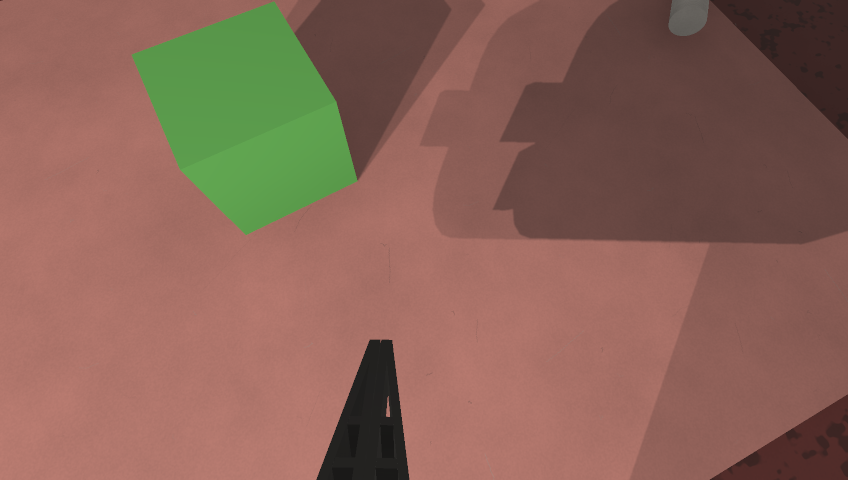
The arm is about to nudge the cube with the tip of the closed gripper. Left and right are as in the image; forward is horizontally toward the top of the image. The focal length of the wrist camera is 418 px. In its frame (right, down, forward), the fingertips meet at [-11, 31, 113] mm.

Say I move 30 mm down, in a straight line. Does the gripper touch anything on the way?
No.

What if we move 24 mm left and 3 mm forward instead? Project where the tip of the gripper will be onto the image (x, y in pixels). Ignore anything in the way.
[292, 345]
